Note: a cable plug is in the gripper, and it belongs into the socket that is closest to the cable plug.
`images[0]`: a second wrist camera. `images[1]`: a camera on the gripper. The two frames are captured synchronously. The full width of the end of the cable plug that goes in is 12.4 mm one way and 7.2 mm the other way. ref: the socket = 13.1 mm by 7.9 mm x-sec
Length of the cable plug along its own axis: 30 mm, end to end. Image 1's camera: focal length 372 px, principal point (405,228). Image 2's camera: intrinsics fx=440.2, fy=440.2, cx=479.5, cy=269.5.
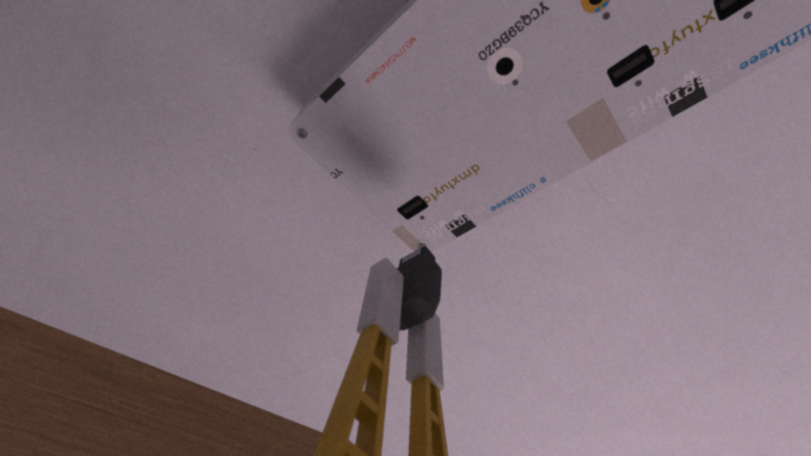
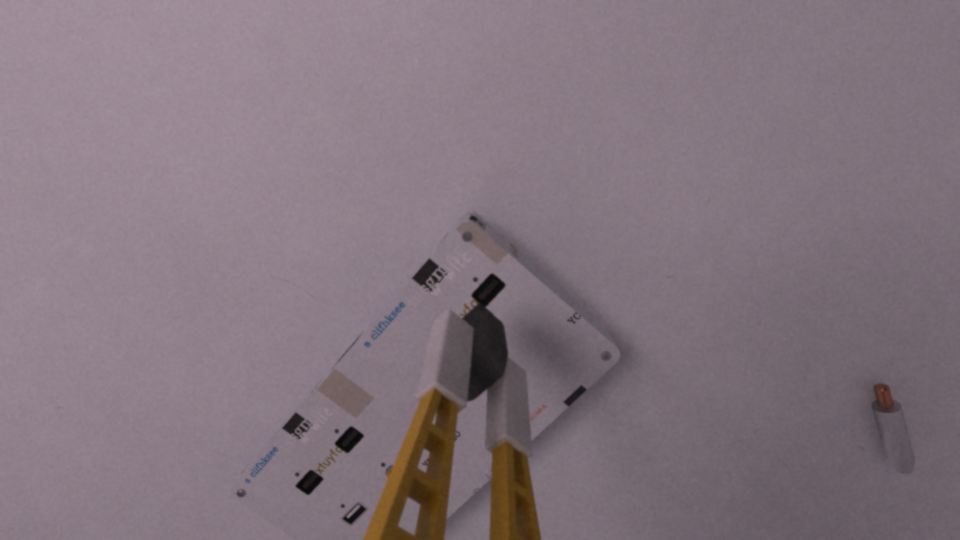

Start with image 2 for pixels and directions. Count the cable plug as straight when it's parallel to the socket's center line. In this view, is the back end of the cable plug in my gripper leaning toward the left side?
No

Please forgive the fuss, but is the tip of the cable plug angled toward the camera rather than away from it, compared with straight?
Yes

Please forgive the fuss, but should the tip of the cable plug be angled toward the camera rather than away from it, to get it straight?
No

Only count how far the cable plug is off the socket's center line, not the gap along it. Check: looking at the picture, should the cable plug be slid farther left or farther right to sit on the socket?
Farther right

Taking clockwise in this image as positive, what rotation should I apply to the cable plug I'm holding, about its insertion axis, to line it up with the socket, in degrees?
-3°

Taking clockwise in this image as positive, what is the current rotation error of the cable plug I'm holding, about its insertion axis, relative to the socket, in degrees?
+3°
